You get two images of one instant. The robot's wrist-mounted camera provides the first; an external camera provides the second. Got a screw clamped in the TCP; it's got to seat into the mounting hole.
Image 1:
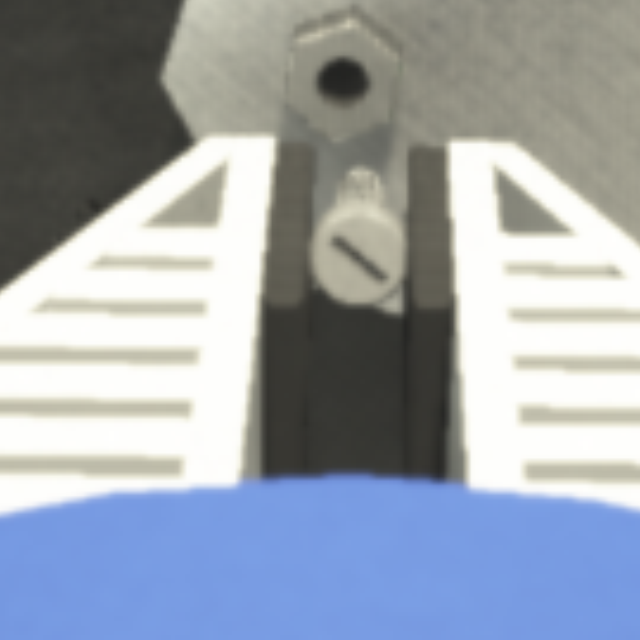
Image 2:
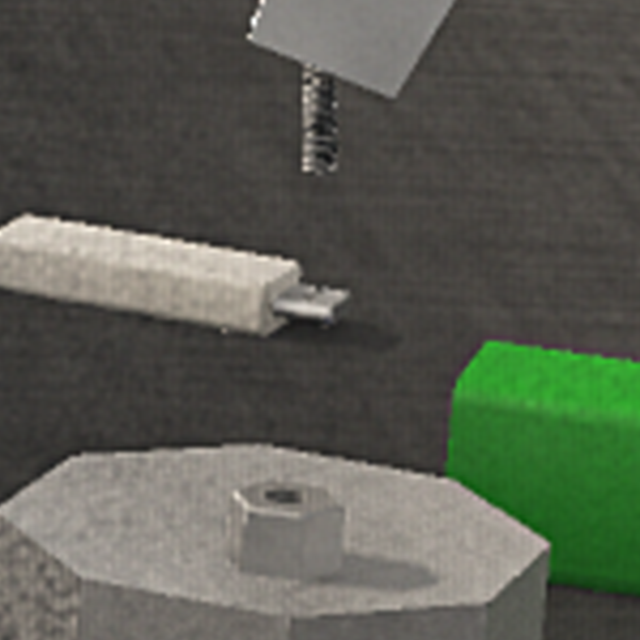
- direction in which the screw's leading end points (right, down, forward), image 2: [-0.01, 0.99, 0.13]
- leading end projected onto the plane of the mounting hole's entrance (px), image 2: [290, 491]

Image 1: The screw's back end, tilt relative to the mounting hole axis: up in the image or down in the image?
up
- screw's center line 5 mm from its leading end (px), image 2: [320, 111]
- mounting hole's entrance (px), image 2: [287, 496]
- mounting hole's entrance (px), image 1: [342, 83]
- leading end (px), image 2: [320, 168]
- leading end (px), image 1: [360, 190]
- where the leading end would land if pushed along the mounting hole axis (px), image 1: [362, 85]
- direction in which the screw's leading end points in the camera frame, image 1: [-0.04, -0.13, 0.99]
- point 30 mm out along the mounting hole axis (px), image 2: [319, 158]

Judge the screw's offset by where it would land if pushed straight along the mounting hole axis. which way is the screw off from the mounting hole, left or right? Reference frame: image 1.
right

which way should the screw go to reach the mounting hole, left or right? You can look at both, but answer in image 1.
left
